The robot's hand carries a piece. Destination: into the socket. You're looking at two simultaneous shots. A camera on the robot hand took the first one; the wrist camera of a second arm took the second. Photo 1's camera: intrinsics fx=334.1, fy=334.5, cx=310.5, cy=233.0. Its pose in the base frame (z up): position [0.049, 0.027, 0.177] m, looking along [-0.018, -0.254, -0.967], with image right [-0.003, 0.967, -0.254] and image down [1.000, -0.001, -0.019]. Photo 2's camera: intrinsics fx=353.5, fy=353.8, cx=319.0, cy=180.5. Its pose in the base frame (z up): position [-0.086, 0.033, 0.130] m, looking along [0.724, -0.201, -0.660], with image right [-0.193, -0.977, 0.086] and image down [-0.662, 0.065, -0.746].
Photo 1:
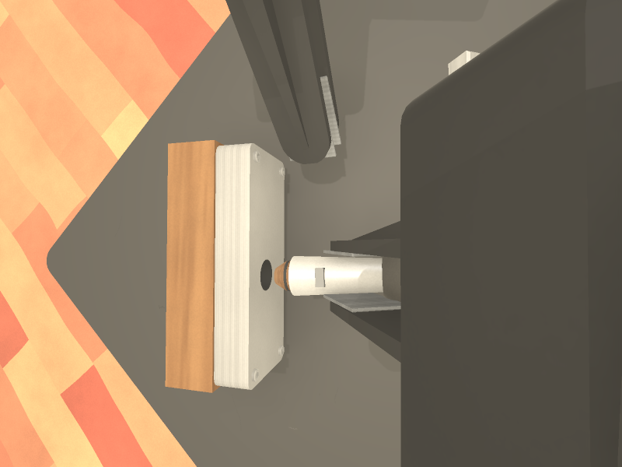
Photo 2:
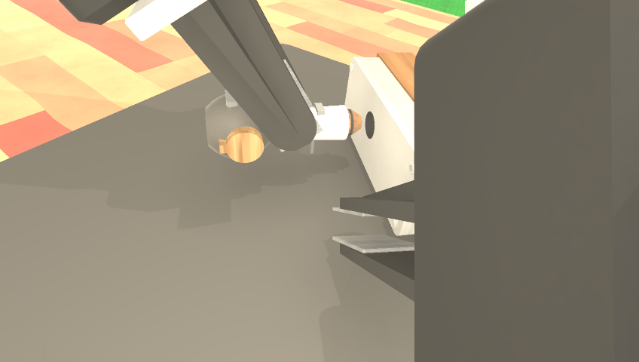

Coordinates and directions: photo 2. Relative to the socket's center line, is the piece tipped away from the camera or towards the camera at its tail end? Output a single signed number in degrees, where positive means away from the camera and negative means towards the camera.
-3
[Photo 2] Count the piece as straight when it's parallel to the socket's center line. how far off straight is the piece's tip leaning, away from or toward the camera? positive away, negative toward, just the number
+3°
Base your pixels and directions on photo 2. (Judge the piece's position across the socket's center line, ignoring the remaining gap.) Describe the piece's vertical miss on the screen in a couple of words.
Too far up
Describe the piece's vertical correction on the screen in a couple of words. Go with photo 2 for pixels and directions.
Move it down
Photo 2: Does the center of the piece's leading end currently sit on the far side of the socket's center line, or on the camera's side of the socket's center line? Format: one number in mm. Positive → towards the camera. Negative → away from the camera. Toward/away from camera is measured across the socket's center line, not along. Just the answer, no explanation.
1
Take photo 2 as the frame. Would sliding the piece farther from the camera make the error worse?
No
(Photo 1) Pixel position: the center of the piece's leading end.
[277, 275]
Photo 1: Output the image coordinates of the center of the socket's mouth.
[266, 274]
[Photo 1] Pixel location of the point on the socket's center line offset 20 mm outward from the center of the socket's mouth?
[307, 276]
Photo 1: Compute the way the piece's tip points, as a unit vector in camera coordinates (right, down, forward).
[-0.96, 0.04, 0.28]
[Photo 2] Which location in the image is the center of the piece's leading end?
[359, 122]
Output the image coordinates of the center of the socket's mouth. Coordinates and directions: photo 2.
[369, 125]
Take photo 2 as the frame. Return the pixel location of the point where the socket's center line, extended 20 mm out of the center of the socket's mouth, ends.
[333, 126]
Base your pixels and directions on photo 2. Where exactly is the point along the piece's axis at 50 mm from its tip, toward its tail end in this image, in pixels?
[264, 125]
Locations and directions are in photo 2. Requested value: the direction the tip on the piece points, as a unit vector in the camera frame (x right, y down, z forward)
[0.97, -0.07, 0.25]
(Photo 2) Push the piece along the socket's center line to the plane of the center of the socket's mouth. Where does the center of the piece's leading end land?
[370, 121]
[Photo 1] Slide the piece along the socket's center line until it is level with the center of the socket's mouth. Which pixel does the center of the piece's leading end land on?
[264, 275]
